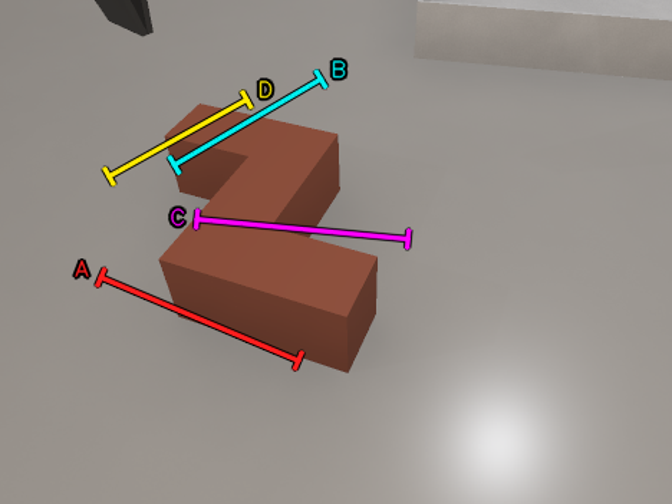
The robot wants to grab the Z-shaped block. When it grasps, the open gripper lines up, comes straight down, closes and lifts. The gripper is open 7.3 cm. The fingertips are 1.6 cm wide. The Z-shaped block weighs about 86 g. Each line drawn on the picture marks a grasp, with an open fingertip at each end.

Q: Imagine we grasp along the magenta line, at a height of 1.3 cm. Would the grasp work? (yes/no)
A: yes
